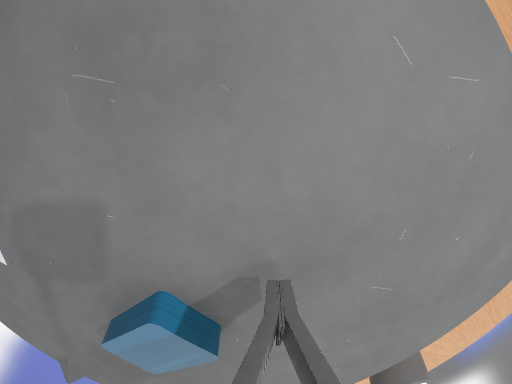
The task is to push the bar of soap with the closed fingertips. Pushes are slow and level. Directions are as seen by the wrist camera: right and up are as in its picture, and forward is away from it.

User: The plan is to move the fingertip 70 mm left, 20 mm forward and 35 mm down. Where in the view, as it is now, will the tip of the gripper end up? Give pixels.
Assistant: (161, 326)

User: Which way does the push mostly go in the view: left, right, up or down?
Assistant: left

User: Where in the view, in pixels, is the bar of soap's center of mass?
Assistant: (157, 339)

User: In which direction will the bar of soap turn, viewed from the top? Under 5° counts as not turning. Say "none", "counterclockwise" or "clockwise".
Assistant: counterclockwise

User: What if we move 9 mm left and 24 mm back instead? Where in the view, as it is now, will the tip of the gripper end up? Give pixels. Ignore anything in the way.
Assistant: (259, 315)

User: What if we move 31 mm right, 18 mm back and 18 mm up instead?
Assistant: (352, 266)
